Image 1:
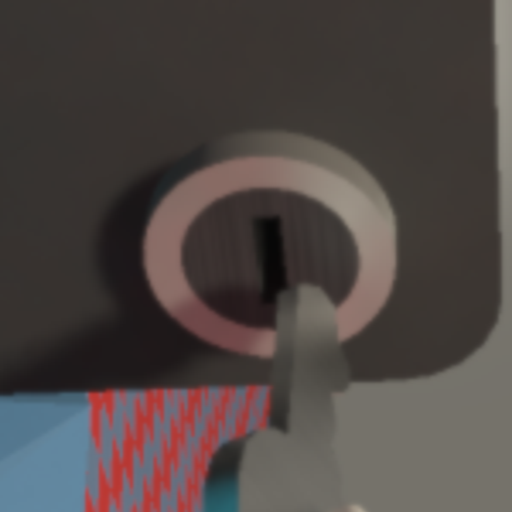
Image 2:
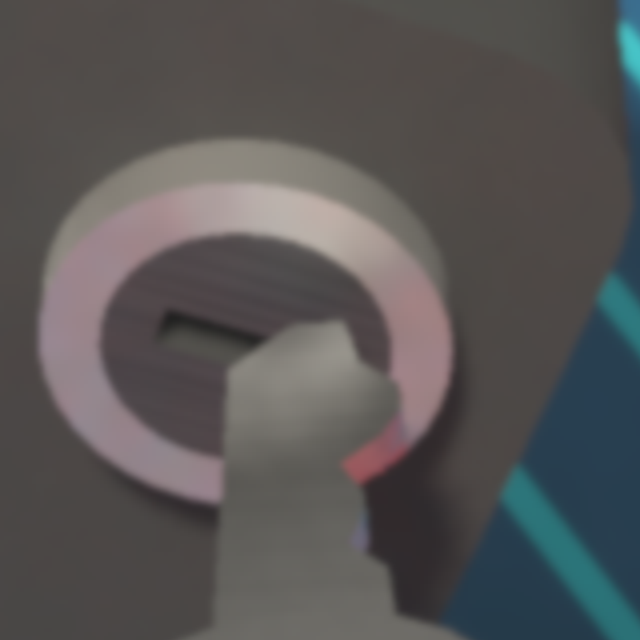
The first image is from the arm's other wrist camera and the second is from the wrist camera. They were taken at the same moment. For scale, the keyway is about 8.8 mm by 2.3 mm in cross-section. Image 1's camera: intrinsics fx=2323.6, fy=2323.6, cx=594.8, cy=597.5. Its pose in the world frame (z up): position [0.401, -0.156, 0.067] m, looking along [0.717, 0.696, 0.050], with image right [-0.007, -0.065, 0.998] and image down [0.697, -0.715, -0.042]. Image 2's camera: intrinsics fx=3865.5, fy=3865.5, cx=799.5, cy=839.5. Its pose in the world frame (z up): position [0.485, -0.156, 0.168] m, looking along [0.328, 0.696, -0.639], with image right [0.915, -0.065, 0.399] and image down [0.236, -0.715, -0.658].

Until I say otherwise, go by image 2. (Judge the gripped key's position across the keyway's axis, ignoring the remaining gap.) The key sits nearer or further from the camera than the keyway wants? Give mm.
Nearer, 2.7 mm.
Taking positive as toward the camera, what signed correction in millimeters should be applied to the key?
-2.7 mm
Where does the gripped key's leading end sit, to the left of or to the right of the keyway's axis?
right
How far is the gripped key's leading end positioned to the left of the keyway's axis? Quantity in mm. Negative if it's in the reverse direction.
-3.5
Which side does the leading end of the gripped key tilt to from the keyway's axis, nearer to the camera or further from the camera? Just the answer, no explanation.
nearer
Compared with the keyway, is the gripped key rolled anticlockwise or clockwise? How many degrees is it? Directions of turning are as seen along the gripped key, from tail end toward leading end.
anticlockwise, 26°
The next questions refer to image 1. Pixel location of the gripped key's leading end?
[317, 301]
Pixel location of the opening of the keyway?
[270, 260]
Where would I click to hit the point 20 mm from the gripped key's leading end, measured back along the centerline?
[305, 470]
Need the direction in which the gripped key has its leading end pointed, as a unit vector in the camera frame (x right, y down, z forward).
[-0.04, -0.72, 0.69]
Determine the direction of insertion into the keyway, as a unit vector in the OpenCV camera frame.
[-0.06, -0.72, 0.70]
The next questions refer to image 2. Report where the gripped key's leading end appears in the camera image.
[320, 338]
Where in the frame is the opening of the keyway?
[246, 350]
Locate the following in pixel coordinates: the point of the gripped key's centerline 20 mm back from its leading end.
[309, 626]
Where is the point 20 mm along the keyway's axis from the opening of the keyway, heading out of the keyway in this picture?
[231, 625]
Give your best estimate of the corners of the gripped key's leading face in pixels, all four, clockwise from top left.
[291, 325], [343, 321], [348, 351], [296, 354]
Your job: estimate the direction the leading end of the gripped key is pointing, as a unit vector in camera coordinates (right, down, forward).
[-0.06, -0.73, 0.68]
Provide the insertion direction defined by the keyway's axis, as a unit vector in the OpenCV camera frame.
[-0.06, -0.72, 0.70]
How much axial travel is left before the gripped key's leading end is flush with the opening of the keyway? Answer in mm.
2.2 mm
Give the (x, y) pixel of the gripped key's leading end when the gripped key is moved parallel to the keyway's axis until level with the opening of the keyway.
[320, 310]
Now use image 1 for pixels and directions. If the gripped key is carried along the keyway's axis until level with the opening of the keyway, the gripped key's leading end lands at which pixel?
[318, 285]
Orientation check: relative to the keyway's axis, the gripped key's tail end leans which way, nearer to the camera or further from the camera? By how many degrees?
further, 1°
